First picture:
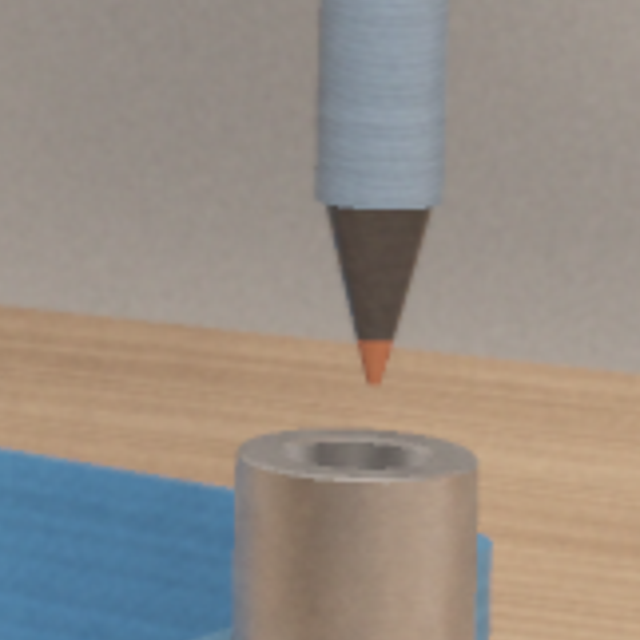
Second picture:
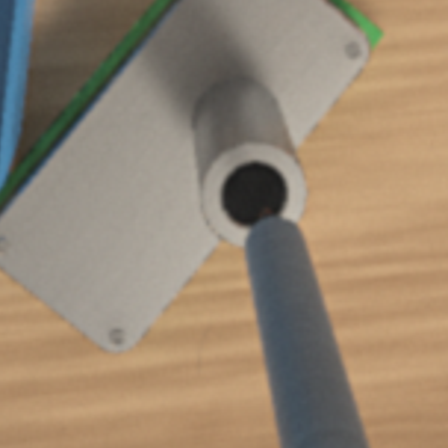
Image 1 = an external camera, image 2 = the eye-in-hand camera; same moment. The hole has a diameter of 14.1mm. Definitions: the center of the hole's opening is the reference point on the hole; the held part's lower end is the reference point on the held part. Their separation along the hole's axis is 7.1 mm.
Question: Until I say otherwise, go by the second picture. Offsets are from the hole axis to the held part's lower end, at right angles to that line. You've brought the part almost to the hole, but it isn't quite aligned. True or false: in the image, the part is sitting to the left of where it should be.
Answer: False
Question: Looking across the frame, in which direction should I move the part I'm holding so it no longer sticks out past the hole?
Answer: To the left.
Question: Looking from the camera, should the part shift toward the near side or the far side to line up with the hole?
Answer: Near side
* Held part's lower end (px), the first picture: x=373, y=384
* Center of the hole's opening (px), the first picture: x=357, y=452
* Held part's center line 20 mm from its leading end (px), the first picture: x=379, y=180
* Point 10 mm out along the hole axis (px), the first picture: x=360, y=351
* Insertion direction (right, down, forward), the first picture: [0.00, 0.99, 0.13]
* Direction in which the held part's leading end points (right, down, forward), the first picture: [0.00, 0.99, 0.13]
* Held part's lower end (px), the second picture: x=266, y=211
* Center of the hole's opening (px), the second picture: x=254, y=195
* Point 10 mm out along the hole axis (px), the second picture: x=258, y=213
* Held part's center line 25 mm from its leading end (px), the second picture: x=278, y=262
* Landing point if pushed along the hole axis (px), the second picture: x=263, y=199
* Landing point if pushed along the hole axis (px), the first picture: x=372, y=456
